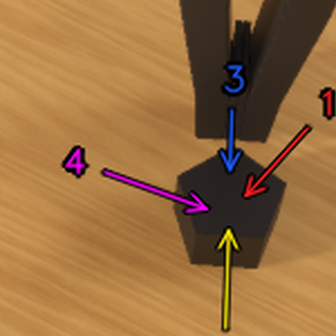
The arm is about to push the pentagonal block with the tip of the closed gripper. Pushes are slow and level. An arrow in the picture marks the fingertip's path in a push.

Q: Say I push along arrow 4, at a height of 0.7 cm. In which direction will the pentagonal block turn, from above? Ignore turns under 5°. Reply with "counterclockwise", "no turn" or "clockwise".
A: no turn
